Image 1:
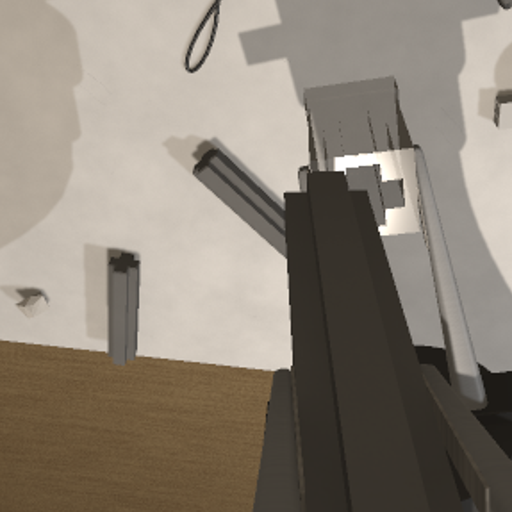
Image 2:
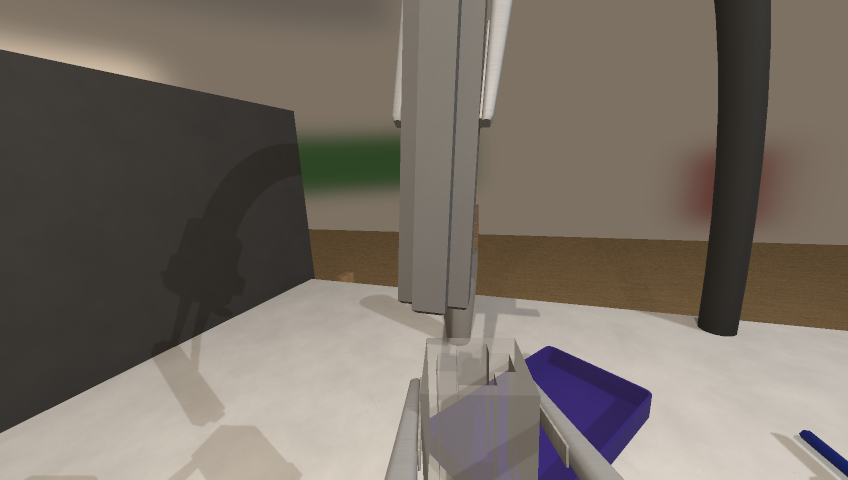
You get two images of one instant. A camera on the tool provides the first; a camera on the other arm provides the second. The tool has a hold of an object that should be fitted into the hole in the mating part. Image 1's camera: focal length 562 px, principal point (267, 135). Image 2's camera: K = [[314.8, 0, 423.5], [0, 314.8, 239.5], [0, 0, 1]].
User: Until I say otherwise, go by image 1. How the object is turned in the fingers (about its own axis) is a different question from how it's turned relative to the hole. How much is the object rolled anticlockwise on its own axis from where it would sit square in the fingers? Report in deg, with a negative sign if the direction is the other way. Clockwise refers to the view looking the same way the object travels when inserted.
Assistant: 0.0
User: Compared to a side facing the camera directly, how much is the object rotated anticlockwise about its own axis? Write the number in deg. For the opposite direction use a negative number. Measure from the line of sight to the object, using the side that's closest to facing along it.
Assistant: -8.8
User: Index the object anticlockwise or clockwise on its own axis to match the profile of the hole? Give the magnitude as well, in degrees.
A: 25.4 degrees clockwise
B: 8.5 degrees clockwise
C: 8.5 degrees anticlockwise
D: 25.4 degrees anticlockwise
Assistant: C
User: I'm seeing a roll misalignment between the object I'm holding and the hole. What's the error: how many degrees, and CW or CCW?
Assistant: 8.5° CW
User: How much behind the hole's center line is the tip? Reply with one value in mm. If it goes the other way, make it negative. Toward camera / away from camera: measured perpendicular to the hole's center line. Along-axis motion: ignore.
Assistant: -10.6
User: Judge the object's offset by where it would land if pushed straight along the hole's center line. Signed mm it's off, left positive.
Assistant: 13.0 mm
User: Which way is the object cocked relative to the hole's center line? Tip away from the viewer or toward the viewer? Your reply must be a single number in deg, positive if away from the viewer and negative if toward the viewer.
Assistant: +0.2
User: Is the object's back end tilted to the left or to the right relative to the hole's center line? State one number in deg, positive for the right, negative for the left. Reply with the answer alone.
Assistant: +3.8
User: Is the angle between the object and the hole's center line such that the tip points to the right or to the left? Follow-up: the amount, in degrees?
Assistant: Left, 3.8 degrees
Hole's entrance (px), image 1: (366, 197)
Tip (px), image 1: (324, 203)
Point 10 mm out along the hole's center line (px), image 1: (369, 215)
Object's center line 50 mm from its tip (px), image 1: (347, 333)
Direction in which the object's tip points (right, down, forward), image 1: [-0.01, -0.46, 0.89]
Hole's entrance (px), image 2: (474, 361)
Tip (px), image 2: (434, 302)
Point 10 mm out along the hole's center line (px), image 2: (473, 333)
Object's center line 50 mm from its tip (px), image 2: (440, 157)
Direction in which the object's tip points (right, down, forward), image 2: [-0.03, 0.98, 0.17]
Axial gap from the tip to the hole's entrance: 16.5 mm
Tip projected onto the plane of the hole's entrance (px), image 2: (436, 345)
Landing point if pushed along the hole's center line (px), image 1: (323, 174)
